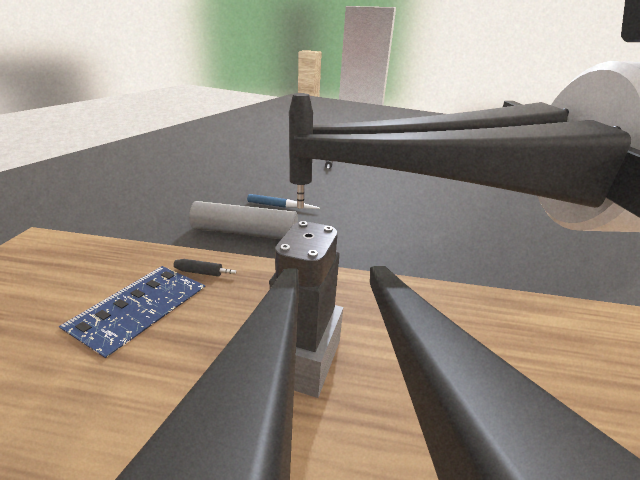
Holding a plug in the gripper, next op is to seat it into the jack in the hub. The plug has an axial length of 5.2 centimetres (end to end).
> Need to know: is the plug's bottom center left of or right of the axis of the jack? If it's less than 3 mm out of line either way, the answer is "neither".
left

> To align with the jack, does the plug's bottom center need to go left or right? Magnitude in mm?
right, 4.6 mm

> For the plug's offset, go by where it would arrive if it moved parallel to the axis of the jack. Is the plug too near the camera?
Yes

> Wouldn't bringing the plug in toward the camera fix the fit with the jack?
No

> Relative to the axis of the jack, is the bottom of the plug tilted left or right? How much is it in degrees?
right, 1.2°
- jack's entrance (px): (308, 235)
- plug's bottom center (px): (300, 207)
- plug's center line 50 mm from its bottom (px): (301, 99)
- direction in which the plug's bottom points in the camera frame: [-0.01, 0.86, 0.52]
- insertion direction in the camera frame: [-0.03, 0.86, 0.51]
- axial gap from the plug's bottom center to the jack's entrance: 16.5 mm
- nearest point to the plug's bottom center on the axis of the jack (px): (309, 206)
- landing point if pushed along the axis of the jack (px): (299, 237)
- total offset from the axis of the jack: 4.9 mm
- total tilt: 1.3°
